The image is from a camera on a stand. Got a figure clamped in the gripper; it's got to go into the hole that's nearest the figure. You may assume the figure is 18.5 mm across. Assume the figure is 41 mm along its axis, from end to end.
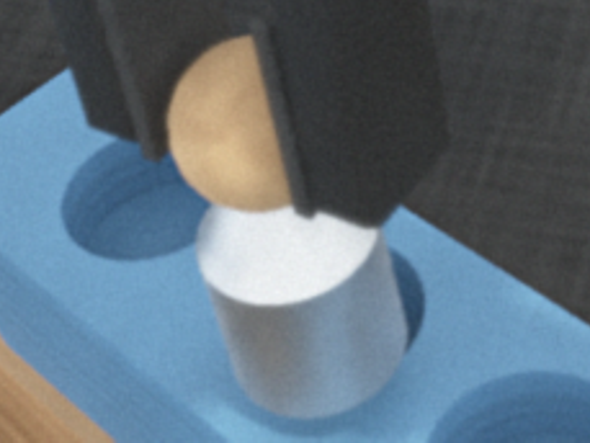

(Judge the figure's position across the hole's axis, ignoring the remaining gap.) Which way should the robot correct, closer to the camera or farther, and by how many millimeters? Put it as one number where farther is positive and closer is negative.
+7.4 mm
